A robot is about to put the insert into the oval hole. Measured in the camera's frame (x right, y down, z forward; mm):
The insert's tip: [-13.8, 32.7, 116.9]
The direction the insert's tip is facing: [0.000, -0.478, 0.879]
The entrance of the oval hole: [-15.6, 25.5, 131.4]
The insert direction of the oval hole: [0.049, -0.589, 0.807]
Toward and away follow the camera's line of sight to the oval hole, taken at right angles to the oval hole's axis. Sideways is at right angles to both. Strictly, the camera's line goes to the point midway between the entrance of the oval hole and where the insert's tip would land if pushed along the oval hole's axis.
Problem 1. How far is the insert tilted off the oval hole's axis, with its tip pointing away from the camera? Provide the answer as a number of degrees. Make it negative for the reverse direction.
8
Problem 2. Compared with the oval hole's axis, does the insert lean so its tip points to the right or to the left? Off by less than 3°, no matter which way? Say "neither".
neither
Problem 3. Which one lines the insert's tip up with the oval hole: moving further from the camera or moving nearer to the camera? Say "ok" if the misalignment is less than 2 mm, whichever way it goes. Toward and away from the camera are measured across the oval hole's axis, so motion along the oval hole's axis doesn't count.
further
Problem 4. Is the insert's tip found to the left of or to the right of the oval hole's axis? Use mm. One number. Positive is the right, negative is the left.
2
